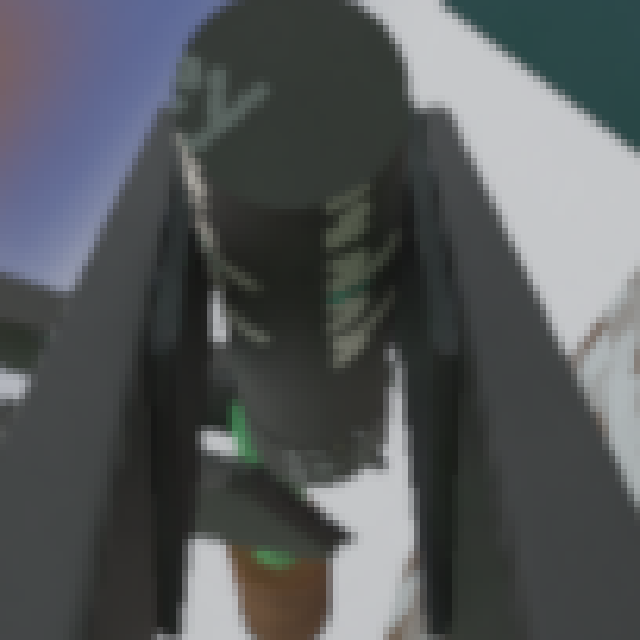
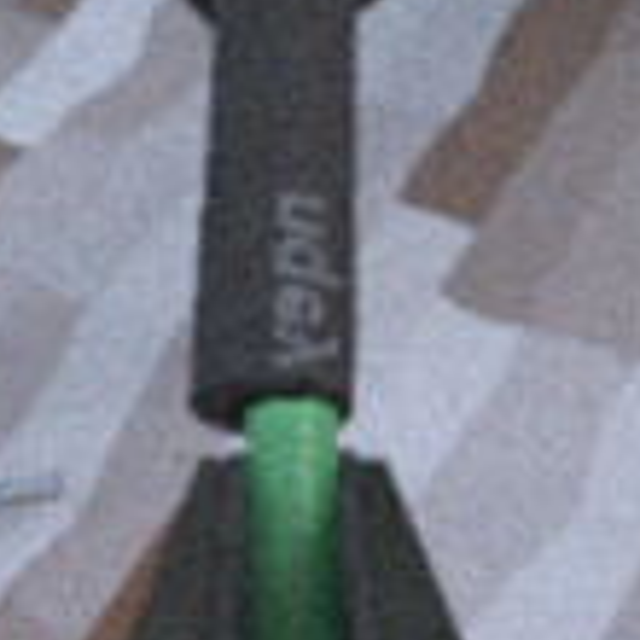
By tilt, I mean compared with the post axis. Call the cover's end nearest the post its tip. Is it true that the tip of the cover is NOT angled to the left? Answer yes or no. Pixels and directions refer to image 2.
no
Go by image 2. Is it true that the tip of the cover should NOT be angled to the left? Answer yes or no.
yes
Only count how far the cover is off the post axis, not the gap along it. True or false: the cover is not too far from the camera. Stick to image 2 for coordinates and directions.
False
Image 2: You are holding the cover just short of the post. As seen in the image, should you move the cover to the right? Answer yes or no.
Yes
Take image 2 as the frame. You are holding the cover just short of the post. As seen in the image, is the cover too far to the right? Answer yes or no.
No
